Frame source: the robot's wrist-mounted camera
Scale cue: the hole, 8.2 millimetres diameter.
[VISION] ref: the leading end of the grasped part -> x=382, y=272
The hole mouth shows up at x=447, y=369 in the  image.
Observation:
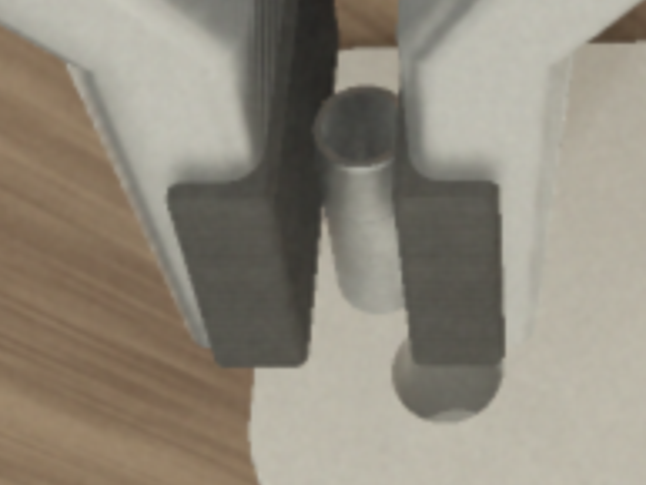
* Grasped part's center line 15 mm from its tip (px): x=366, y=155

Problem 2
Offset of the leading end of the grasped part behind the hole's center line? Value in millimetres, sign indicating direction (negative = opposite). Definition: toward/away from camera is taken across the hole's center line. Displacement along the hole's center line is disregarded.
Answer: 3

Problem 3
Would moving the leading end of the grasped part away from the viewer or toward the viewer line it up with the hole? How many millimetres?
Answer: Toward, 3 mm
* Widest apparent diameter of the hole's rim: 113 px
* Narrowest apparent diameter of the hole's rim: 104 px
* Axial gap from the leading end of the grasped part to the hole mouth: 10 mm
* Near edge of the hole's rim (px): x=454, y=422
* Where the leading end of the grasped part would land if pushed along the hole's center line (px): x=392, y=341

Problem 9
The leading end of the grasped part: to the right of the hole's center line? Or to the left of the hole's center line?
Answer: Left

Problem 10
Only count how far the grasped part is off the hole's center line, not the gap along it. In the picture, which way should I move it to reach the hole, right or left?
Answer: right
